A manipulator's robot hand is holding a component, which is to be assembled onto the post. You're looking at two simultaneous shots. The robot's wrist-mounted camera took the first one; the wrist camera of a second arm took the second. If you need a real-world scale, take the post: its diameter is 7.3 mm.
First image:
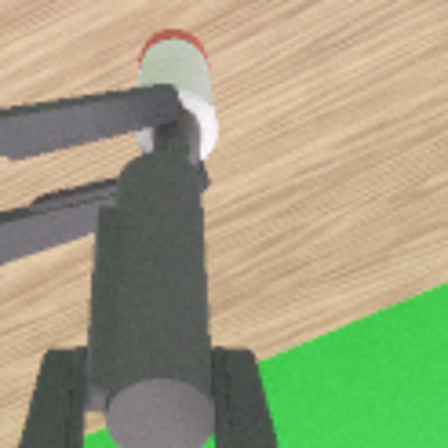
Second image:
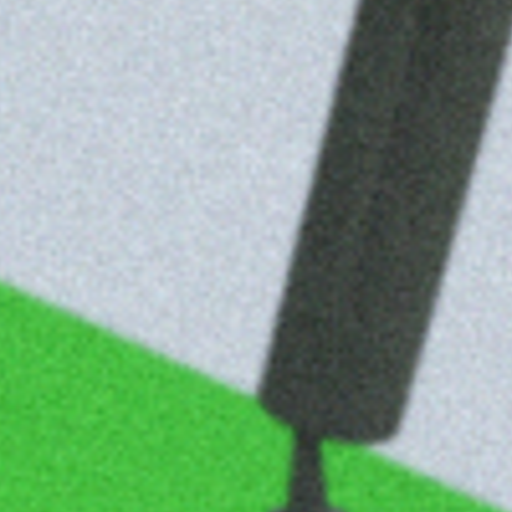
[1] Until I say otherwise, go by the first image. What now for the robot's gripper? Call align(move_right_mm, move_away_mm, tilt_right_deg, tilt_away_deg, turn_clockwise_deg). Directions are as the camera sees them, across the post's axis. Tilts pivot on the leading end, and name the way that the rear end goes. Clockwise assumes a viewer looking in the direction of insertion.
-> align(2.6, -2.4, 0, -15, 0)
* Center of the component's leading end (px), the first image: x=158, y=186
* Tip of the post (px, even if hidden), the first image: x=177, y=163
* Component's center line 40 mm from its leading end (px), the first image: x=160, y=386
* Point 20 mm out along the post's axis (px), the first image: x=180, y=211
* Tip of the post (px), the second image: x=307, y=432
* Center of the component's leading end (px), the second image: x=327, y=415
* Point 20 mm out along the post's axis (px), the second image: x=307, y=175
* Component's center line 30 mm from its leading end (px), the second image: x=432, y=28
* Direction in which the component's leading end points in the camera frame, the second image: [-0.24, 0.92, 0.29]
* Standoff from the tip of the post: 2.3 mm
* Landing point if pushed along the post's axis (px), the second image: x=327, y=444
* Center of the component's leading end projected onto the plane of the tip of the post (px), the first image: x=159, y=181
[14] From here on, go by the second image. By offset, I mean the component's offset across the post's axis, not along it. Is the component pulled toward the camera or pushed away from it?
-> pulled
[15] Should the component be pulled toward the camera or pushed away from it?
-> pushed
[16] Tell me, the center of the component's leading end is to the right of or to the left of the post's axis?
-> Right
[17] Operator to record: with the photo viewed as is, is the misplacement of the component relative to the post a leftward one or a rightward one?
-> Rightward
